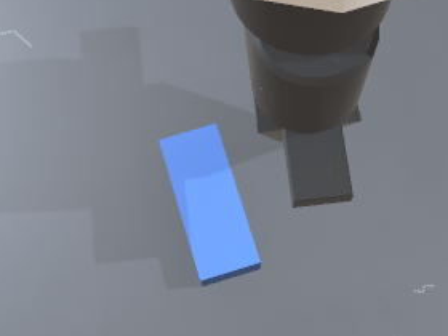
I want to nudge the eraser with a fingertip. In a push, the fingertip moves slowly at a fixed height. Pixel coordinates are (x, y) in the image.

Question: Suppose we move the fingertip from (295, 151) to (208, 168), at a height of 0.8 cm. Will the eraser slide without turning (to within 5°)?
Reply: No

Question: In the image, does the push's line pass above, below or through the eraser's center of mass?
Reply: Above it

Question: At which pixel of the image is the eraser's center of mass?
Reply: (209, 204)
